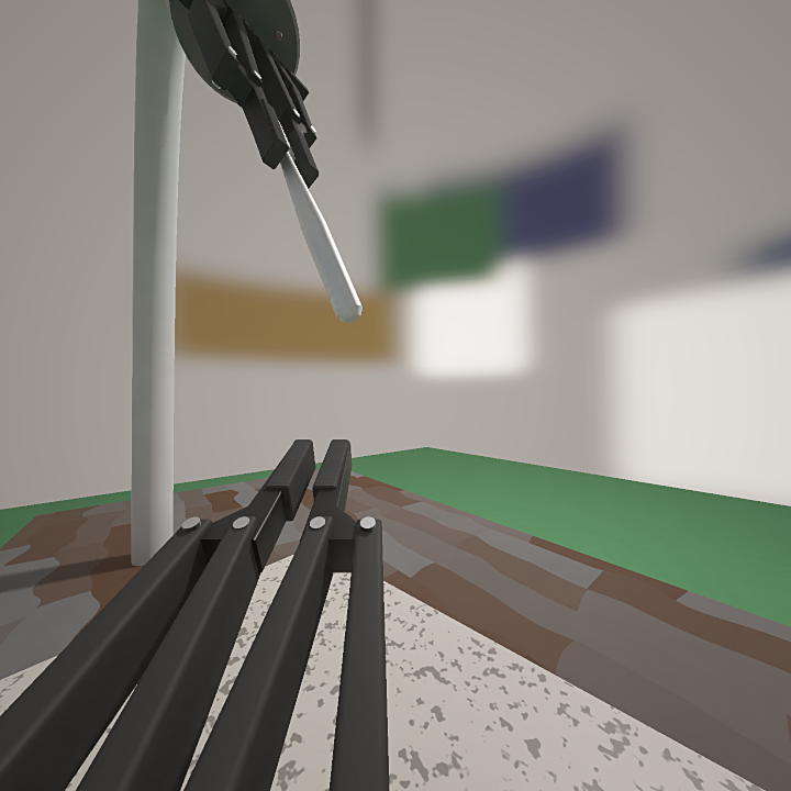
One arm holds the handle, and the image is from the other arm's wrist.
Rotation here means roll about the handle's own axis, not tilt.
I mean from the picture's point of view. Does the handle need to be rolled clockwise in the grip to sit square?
No
